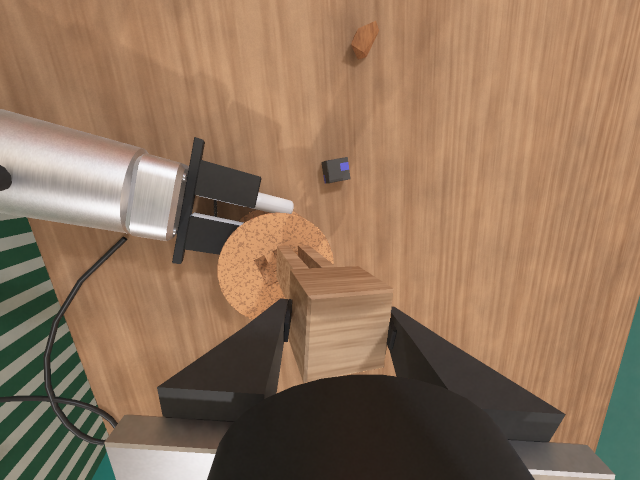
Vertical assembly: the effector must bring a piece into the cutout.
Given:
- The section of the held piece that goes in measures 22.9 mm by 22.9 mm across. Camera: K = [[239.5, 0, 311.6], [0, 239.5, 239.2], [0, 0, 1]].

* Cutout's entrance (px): (275, 266)
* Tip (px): (292, 260)
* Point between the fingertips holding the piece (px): (336, 310)
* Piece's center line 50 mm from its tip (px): (313, 287)
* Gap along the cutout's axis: 8.1 mm
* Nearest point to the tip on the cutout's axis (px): (276, 270)
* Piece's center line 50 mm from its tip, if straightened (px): (307, 290)
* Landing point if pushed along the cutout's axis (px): (290, 257)
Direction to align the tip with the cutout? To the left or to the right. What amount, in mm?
Left, 12.9 mm
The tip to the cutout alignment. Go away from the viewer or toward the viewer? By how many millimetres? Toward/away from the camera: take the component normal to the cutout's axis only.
Away, 2.1 mm
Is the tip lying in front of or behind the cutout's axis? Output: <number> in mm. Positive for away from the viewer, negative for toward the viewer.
-2.1
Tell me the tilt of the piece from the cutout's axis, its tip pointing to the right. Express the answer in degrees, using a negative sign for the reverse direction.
-3.6
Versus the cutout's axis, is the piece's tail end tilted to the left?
No
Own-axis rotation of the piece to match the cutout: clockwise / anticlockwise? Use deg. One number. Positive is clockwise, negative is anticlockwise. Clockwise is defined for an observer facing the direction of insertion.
-26.7
